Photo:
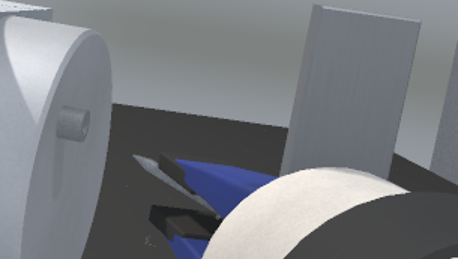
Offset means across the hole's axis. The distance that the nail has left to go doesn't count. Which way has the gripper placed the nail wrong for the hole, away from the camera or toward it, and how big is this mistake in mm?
Away from the camera, 6 mm.
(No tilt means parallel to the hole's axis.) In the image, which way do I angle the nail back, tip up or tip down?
Tip down
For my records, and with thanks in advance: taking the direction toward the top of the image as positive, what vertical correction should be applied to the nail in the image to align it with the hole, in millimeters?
+6 mm
